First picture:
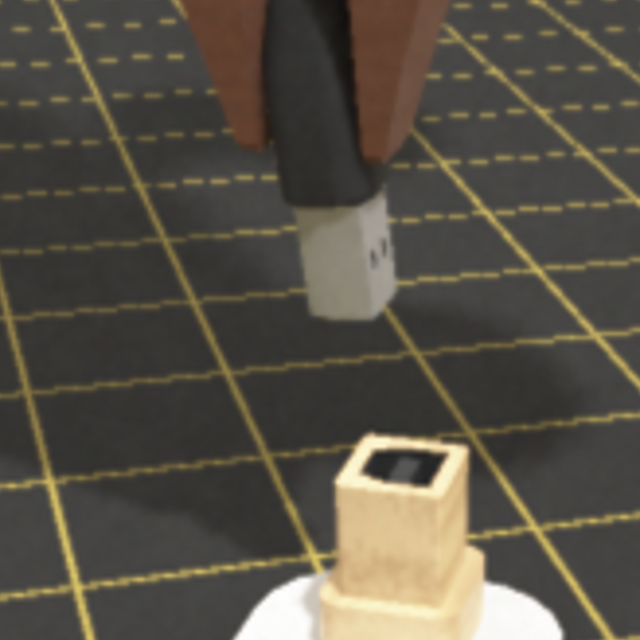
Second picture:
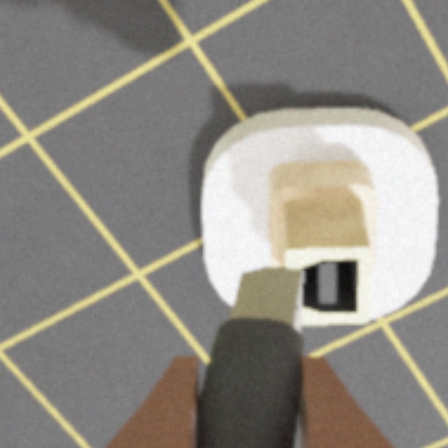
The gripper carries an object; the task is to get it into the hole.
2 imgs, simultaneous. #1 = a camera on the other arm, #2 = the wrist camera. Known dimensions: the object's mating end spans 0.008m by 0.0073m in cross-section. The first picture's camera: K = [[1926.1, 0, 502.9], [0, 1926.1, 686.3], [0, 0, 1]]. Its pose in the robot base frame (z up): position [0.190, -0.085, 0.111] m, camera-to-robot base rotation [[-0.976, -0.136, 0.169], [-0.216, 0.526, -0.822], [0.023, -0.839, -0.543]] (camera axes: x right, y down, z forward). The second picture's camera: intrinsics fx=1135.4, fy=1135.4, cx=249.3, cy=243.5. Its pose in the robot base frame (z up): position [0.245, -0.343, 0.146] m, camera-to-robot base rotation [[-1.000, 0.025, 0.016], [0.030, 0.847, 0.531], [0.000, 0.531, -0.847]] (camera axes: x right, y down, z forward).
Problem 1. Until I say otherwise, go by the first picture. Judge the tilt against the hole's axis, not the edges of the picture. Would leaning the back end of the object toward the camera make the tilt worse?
No
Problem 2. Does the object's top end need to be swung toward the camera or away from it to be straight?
The top end needs to be swung toward the camera.
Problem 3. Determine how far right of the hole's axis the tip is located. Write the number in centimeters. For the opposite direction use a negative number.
-0.5
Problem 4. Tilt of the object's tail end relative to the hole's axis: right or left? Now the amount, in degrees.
7° left
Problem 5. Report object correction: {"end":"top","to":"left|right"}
{"end":"top","to":"right"}
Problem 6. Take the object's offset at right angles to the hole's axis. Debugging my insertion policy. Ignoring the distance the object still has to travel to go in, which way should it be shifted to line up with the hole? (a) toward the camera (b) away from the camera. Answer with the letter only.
a
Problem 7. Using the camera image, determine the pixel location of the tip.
(352, 306)
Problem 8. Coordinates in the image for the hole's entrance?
(402, 465)
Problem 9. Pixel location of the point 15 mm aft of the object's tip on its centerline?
(332, 163)
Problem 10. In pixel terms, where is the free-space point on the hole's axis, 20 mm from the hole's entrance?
(401, 281)
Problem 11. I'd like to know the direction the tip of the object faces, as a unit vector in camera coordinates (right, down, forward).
[0.09, 0.85, 0.51]
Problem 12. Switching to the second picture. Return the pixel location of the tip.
(271, 293)
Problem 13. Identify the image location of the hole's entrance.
(328, 287)
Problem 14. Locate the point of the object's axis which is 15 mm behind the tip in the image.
(256, 371)
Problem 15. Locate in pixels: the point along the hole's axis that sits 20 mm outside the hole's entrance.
(338, 383)
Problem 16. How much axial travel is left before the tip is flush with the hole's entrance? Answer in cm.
1.3 cm
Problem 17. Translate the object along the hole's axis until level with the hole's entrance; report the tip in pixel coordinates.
(269, 234)
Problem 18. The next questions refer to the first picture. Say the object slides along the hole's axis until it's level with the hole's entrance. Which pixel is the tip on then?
(354, 423)
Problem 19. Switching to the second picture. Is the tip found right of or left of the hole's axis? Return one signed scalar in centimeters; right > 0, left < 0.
-0.7
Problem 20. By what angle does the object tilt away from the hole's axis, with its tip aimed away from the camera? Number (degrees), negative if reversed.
1
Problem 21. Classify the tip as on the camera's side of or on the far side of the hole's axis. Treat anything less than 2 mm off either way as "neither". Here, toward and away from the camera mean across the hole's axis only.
Camera's side
